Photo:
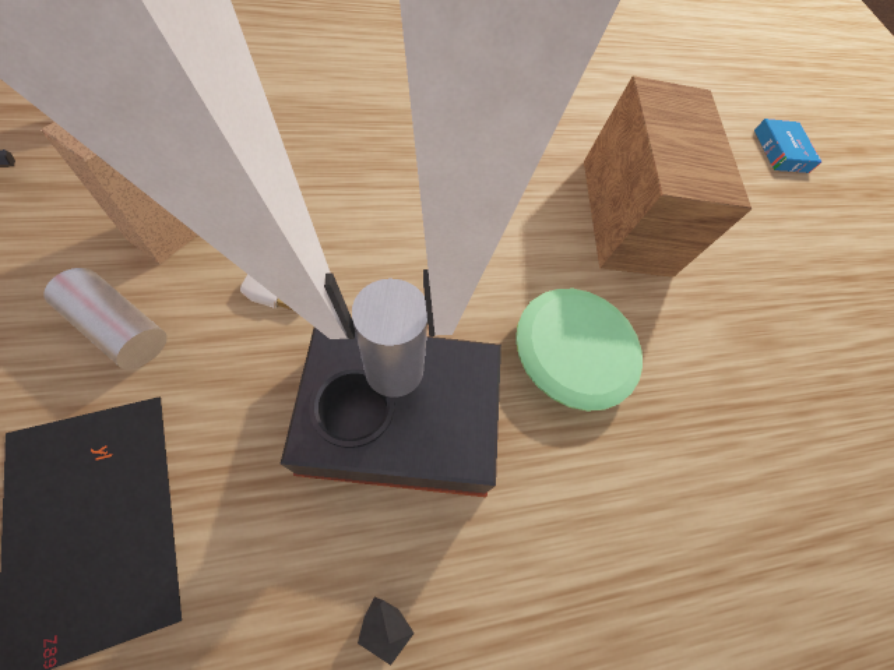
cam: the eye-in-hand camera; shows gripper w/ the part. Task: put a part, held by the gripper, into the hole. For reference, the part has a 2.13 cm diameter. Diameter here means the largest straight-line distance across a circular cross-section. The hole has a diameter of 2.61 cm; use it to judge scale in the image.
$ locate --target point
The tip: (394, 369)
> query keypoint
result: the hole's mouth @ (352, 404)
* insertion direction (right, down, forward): [-0.08, 0.43, 0.90]
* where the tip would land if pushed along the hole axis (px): (395, 382)
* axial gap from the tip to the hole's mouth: 14.4 mm
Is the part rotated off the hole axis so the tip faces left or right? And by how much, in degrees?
left, 0.5°
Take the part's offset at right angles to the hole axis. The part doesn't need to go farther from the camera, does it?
No, it doesn't.
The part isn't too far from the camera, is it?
Yes, it is.
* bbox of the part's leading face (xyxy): [365, 343, 423, 397]
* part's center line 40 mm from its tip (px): (391, 316)
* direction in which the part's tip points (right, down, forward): [-0.08, 0.44, 0.89]
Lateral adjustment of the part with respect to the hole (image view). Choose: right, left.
Left
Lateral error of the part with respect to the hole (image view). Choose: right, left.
Right
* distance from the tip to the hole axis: 18.4 mm
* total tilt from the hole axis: 0.8°
